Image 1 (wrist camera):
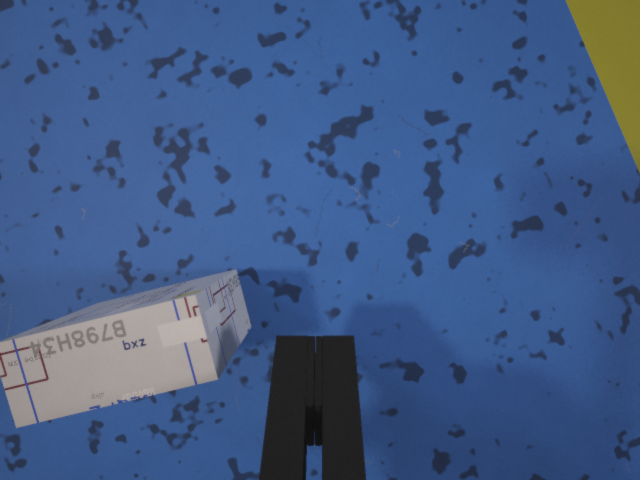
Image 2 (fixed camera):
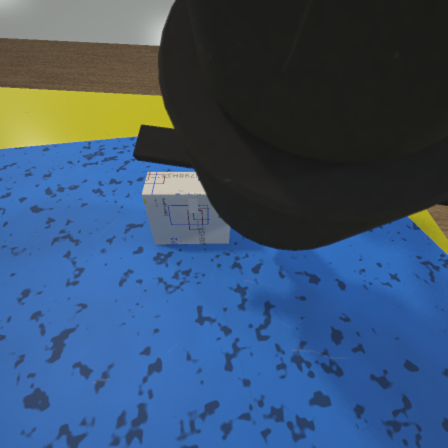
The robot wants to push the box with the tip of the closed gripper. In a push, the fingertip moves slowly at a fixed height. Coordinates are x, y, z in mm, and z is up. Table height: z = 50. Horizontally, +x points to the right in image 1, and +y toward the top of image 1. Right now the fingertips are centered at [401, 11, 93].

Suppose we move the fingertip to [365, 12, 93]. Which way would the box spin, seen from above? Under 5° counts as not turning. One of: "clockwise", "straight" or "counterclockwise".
straight

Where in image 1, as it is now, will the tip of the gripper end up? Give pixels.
[206, 352]

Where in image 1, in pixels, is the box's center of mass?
[146, 334]

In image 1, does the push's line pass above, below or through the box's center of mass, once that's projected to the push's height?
Through it

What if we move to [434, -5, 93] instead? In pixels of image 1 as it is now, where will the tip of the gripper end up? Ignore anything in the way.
[414, 403]
